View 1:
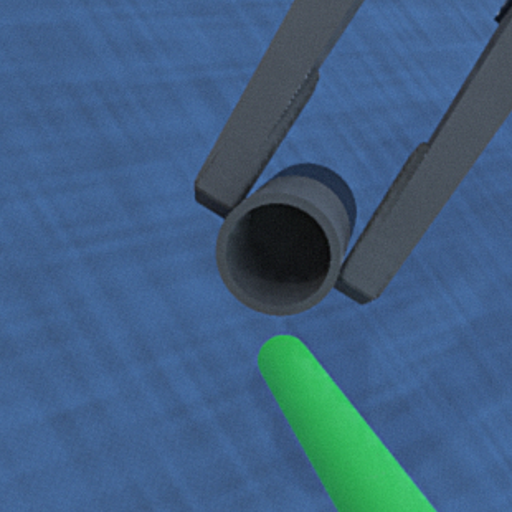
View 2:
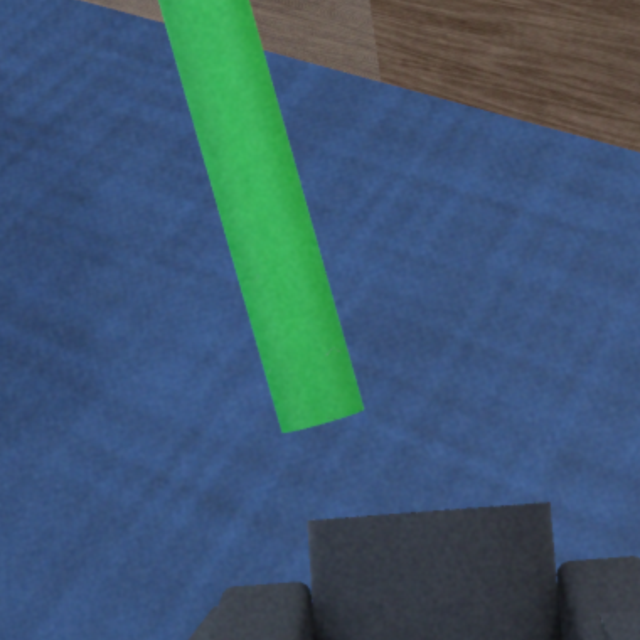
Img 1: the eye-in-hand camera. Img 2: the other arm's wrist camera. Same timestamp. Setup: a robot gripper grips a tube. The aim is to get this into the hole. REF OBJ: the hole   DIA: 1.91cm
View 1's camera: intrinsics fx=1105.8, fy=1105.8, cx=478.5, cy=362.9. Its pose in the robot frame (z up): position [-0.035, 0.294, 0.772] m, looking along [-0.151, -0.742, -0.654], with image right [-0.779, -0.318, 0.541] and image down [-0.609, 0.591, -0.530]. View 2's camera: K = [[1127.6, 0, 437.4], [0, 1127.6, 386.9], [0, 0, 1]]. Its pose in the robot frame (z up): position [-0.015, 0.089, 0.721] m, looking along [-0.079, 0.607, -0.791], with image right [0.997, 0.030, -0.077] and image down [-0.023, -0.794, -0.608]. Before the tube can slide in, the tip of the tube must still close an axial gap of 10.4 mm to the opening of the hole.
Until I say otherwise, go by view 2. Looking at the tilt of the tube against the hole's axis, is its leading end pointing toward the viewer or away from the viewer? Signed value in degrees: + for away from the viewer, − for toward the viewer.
9
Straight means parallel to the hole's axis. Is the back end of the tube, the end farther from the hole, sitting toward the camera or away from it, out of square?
Toward the camera
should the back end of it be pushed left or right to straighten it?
right
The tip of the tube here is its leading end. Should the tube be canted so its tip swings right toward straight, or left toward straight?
Left
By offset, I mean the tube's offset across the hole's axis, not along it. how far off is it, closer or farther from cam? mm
farther, 14 mm
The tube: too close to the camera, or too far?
Too far
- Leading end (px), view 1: [283, 360]
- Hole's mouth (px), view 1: [278, 255]
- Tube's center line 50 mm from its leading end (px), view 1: [337, 441]
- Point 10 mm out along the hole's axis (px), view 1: [272, 264]
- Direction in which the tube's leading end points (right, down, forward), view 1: [-0.31, -0.22, 0.92]
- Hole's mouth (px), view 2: [428, 511]
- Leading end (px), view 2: [323, 420]
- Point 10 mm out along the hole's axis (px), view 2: [421, 405]
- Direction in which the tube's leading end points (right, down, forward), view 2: [0.27, 0.96, 0.06]
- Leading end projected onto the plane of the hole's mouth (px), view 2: [329, 518]
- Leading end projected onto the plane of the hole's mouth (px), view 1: [289, 345]
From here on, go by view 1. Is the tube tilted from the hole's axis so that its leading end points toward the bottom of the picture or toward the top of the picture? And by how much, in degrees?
Down, 1 deg
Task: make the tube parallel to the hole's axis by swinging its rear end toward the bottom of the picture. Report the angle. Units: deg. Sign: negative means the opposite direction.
1
